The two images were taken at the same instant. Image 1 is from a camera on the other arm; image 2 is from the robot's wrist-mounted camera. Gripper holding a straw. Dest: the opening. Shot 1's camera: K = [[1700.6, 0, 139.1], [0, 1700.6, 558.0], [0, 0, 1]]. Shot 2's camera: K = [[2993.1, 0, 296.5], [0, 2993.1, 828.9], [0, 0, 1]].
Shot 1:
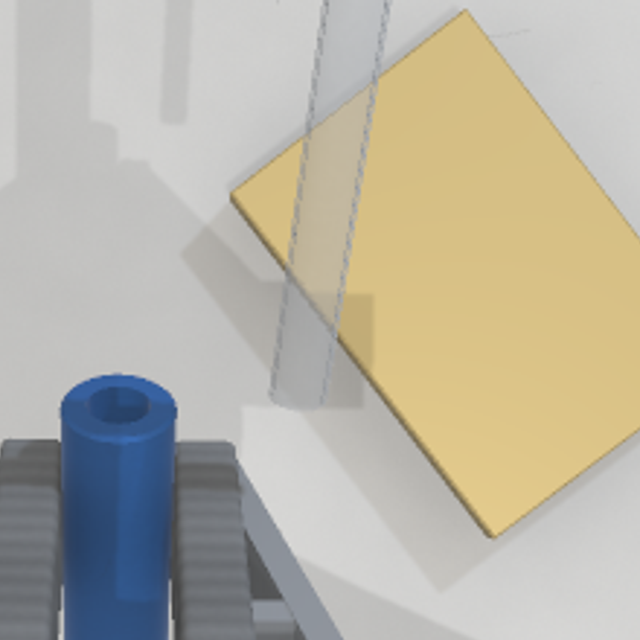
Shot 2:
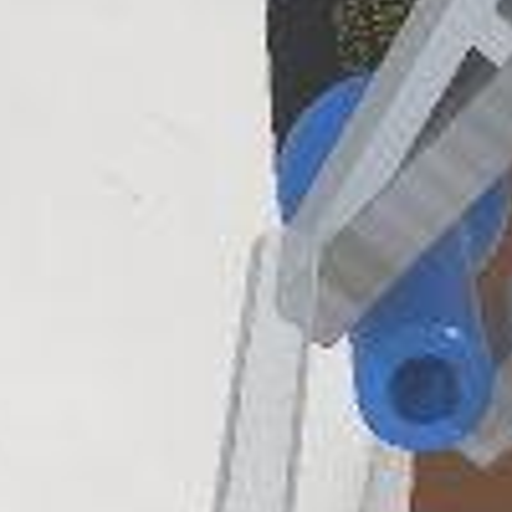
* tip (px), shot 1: (297, 396)
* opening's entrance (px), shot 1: (118, 405)
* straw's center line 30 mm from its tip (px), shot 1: (343, 89)
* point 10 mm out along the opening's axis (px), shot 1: (119, 315)
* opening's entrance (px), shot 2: (424, 390)
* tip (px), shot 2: (284, 259)
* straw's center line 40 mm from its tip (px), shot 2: (255, 495)
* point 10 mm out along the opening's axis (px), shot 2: (432, 444)
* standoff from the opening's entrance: 3 mm
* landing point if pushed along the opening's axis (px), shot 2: (283, 244)
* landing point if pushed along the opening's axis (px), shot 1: (295, 422)

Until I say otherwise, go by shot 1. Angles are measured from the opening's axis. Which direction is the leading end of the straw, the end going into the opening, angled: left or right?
left

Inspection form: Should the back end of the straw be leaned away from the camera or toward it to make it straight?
The back end should be leaned 3° toward the camera.

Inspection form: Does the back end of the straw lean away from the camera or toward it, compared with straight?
The back end leans 3° away from the camera.

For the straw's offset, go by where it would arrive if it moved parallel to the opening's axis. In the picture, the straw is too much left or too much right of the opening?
Too much right

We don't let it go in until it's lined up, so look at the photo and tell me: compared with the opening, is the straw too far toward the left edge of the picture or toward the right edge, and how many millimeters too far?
Toward the right edge, 17 mm

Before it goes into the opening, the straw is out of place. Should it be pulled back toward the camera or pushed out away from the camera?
Pushed out

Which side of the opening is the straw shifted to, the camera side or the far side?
The camera side, 1 mm.
